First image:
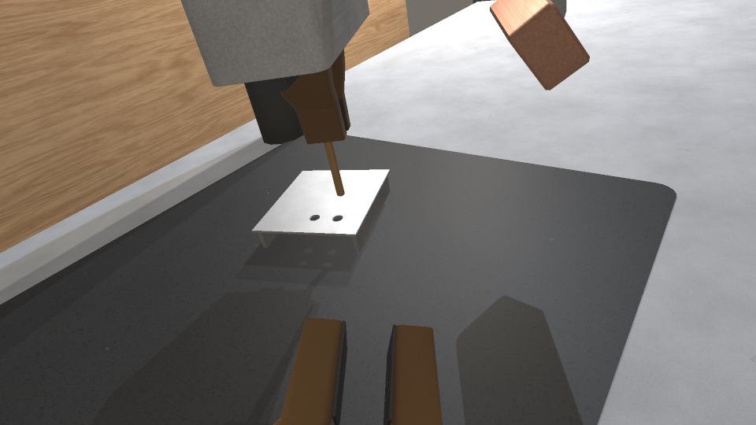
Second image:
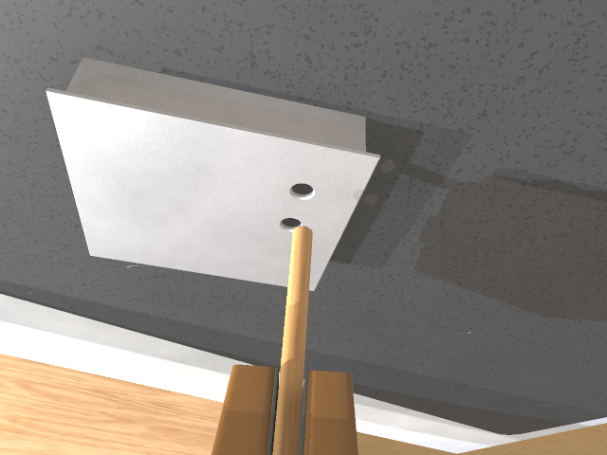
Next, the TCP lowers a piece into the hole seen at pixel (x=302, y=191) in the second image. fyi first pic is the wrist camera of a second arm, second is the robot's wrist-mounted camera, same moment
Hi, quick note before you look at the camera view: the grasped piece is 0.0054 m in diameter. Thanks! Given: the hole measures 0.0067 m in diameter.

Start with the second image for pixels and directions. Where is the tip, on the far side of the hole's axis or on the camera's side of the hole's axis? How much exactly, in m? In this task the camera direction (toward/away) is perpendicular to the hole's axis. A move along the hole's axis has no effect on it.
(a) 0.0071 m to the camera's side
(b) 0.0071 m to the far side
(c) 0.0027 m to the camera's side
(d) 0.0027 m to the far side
a
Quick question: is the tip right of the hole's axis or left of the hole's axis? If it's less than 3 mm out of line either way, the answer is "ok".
ok
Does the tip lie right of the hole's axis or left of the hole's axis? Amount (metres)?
0.0011 m right
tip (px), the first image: [341, 194]
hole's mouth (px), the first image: [337, 218]
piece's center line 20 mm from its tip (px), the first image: [334, 168]
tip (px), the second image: [303, 229]
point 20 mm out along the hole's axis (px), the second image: [297, 245]
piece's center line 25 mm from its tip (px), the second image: [296, 312]
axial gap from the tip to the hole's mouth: 0.0194 m
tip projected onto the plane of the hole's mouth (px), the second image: [307, 176]
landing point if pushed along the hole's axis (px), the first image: [346, 218]
